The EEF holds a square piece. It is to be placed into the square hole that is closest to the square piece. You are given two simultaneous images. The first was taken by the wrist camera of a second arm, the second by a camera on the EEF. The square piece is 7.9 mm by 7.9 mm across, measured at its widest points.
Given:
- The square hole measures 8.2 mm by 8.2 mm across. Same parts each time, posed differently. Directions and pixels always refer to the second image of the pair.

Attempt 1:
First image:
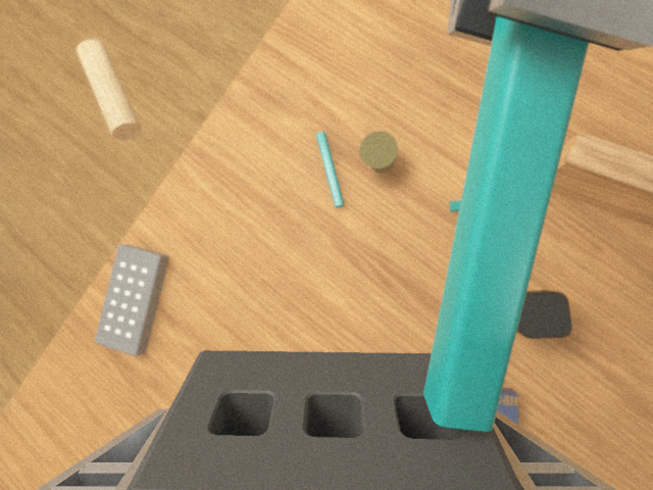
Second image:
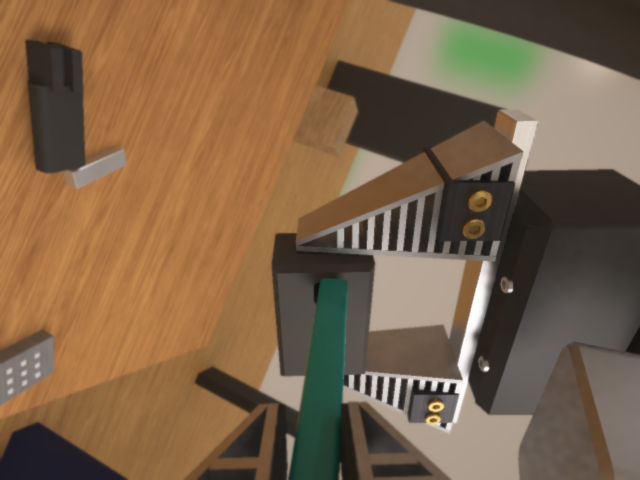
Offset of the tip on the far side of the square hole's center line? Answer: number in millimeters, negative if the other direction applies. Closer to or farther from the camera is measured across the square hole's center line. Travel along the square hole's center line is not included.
-3.3
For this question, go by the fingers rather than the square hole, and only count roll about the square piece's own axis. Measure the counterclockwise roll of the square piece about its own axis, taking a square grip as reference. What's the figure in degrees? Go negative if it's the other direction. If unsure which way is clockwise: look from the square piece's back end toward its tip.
-0.4
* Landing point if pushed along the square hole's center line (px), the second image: [333, 284]
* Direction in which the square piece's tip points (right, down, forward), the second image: [0.09, -0.43, 0.90]

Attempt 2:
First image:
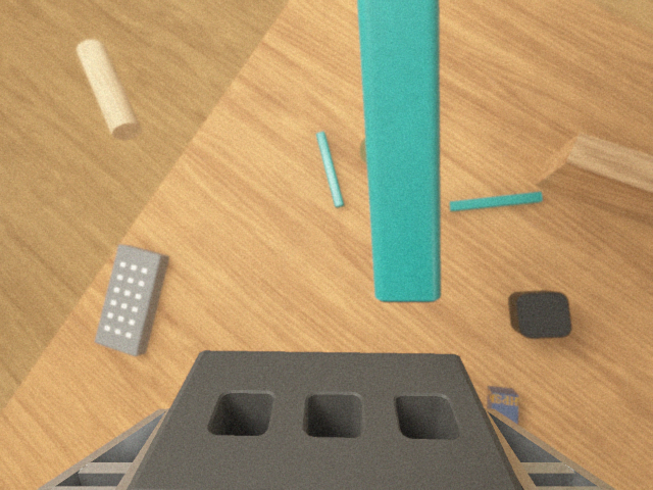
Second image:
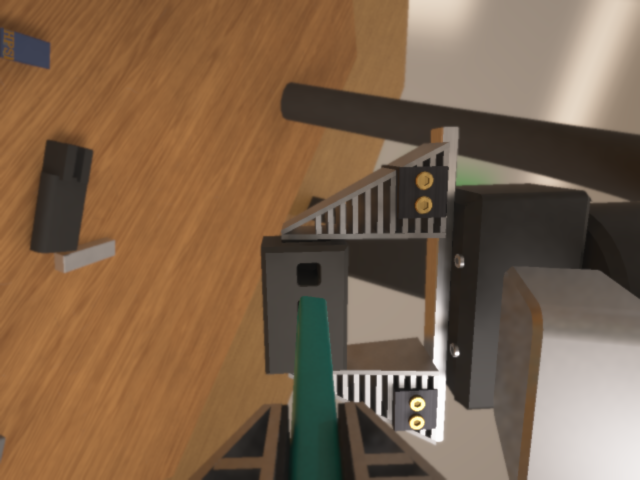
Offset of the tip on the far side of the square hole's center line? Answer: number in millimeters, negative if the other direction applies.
+4.0
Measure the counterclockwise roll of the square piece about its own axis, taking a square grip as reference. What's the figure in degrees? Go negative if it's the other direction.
-9.3
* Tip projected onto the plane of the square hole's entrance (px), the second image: [307, 285]
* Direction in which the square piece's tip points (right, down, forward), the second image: [-0.03, -0.31, 0.95]
